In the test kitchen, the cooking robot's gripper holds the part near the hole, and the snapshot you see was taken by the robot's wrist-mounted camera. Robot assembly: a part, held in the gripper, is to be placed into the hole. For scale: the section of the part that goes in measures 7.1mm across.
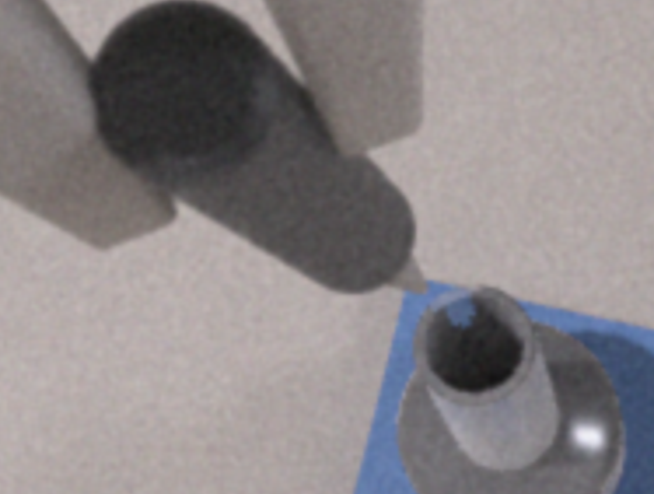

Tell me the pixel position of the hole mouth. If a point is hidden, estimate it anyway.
[474, 344]
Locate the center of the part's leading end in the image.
[421, 287]
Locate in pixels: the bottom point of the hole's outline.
[473, 393]
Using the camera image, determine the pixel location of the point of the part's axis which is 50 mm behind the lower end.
[341, 221]
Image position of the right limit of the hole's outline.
[524, 344]
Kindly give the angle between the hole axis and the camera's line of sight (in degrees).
14°
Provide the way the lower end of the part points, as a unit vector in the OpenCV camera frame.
[-0.02, 0.02, 1.00]
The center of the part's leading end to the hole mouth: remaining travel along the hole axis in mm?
Hard to tell when looking along the axis: probably 15 to 40 mm. A side view would help.
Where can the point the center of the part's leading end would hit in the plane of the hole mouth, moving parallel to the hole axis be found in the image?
[446, 340]
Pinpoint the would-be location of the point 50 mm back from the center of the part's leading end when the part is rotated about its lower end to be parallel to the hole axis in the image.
[346, 129]
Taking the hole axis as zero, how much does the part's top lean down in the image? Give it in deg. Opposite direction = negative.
8
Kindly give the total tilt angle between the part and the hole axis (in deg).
8°
